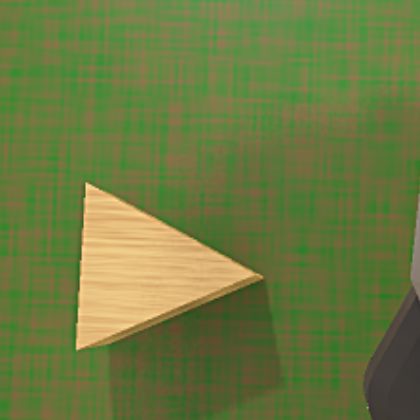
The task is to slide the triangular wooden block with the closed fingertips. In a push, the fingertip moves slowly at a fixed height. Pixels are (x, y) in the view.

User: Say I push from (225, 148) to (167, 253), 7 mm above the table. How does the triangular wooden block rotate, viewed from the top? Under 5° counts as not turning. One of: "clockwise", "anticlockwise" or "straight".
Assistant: straight
